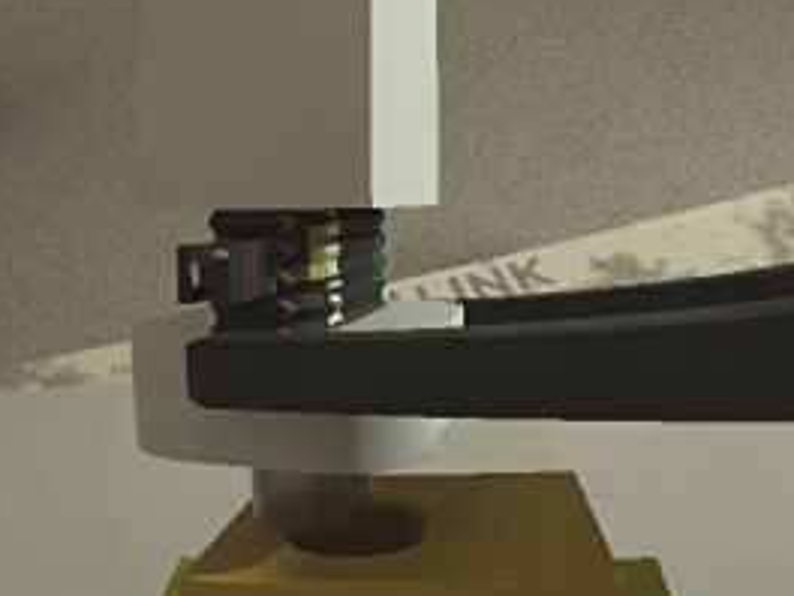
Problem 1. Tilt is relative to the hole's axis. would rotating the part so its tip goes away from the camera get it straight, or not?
no
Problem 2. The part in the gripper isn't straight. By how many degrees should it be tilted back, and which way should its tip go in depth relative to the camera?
3°, tip toward the camera
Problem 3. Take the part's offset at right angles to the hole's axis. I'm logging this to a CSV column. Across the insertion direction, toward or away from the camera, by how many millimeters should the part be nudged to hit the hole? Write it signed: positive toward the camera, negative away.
2.5
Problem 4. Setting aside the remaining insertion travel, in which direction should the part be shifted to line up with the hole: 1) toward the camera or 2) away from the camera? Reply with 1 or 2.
1
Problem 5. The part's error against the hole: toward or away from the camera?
Away
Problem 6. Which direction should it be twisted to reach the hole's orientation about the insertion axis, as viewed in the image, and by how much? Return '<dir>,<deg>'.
counterclockwise,8
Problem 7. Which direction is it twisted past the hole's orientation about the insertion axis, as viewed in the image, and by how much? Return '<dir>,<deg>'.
clockwise,8
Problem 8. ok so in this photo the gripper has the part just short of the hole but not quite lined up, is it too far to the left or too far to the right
too far to the left
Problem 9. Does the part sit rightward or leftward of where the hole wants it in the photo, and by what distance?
Leftward, 4.7 mm
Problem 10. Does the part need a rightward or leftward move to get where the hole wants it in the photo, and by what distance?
Rightward, 4.7 mm
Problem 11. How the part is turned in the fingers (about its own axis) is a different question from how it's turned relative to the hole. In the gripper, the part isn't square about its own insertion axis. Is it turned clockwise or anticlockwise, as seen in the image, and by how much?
clockwise, 6°
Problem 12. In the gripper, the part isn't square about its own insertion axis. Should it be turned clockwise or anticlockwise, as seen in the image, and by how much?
anticlockwise, 6°
